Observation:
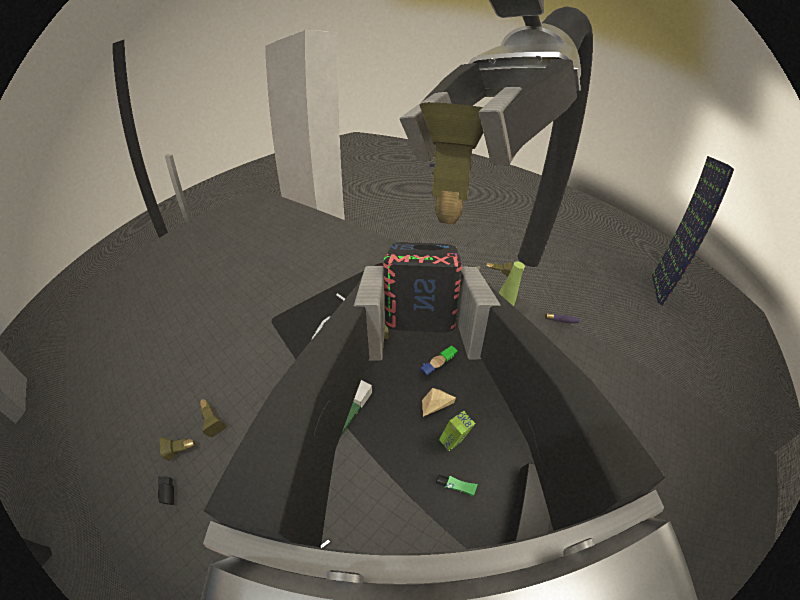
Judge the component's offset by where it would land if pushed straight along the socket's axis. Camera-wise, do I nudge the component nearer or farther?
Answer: nearer
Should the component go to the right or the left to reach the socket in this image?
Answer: The left
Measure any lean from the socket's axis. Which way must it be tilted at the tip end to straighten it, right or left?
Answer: right
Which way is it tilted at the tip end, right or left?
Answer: left
